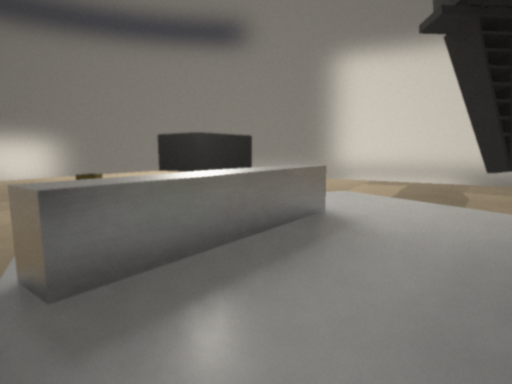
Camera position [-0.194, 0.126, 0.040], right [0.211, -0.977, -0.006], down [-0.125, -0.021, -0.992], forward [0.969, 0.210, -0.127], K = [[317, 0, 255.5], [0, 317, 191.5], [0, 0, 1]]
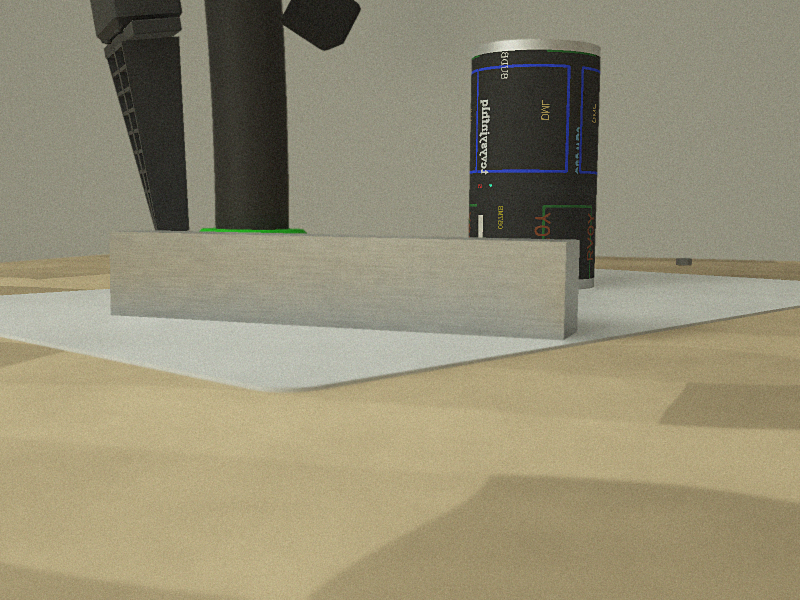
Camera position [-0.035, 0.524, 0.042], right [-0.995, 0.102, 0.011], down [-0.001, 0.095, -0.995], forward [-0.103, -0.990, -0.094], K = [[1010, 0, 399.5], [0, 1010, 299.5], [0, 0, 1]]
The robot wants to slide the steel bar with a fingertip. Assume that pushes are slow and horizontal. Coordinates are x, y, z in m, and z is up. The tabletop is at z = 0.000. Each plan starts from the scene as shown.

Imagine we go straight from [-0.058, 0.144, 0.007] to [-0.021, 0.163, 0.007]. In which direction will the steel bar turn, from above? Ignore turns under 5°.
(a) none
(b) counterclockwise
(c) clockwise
b

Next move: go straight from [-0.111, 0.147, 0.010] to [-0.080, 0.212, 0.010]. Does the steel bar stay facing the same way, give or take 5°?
No.

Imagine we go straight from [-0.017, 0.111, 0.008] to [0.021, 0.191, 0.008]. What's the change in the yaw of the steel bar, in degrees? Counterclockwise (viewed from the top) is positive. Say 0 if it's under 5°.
39

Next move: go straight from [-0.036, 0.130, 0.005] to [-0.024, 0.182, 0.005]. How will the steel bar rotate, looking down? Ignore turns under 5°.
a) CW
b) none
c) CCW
c

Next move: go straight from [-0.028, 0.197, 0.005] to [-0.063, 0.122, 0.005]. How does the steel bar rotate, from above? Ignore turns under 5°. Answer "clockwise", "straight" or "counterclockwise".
clockwise

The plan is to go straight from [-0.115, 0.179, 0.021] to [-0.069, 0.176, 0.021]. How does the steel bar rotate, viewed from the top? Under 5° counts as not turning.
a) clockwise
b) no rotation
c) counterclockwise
a

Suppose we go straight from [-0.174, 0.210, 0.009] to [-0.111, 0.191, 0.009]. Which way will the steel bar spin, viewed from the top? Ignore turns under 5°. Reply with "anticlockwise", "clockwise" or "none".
none

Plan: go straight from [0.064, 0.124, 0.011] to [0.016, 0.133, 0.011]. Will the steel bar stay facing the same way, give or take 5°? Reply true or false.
true
